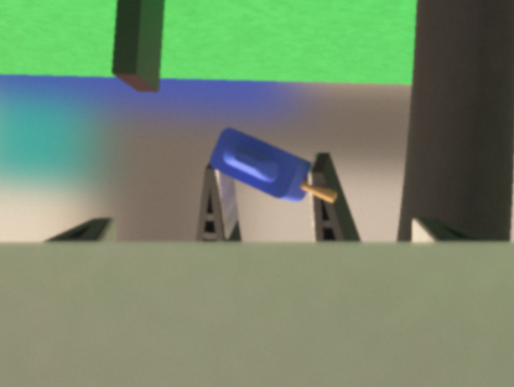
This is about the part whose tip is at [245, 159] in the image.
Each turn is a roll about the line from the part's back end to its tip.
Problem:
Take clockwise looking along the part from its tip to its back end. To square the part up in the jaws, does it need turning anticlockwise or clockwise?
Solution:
Anticlockwise
